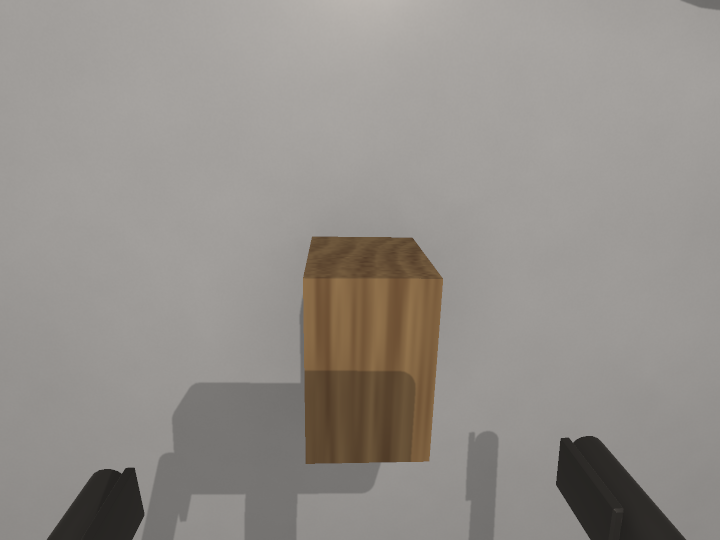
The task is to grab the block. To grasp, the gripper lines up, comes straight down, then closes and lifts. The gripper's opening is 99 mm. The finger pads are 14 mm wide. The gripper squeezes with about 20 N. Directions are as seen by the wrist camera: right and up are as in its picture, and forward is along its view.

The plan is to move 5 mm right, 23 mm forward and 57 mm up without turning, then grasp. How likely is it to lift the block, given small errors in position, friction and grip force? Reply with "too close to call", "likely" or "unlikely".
too close to call
